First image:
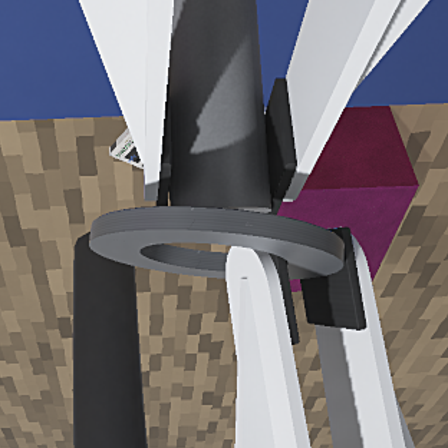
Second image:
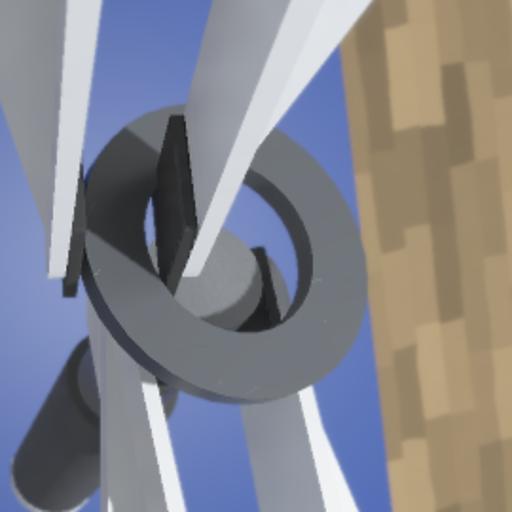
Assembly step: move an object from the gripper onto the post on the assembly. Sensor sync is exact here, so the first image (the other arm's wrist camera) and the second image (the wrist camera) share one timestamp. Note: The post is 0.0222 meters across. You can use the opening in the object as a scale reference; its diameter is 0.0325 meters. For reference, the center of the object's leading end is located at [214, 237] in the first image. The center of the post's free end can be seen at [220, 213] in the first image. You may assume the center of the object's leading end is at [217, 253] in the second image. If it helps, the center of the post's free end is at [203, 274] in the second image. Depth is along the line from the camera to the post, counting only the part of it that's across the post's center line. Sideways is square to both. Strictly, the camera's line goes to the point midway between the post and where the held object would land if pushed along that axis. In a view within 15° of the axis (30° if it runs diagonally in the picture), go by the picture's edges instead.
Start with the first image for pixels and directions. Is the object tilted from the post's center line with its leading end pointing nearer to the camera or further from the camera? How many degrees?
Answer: further, 7 degrees
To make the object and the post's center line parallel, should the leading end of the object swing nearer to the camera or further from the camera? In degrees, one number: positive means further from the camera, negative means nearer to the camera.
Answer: -7
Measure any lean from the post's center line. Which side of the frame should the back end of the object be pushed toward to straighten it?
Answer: Right
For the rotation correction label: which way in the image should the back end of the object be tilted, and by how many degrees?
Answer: Right, 8°
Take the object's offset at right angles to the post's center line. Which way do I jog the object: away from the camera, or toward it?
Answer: toward
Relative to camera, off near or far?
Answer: Far
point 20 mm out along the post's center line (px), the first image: [226, 304]
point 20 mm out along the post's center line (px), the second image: [243, 222]
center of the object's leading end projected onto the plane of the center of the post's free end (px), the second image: [207, 266]
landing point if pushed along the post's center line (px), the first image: [213, 214]
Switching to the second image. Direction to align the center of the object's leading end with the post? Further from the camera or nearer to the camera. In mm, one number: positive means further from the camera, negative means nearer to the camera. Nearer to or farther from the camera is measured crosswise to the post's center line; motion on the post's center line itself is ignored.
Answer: -2.1
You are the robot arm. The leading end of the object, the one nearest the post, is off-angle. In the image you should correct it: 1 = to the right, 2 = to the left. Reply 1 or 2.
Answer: 1
